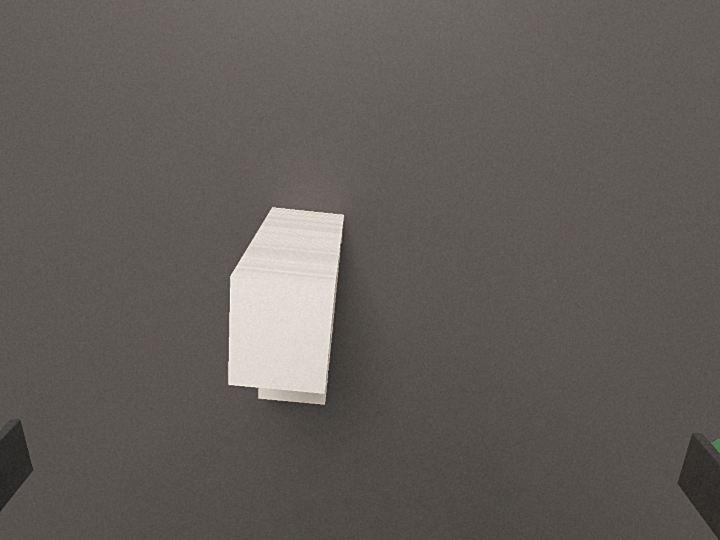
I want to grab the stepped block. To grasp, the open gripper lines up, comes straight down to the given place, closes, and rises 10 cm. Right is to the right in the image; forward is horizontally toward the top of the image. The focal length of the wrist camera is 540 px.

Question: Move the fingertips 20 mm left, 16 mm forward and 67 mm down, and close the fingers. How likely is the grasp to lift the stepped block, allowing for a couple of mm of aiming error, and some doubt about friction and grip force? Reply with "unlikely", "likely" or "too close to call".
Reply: too close to call

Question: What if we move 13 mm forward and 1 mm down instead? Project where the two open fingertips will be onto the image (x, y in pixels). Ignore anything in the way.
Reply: [14, 372] and [696, 386]
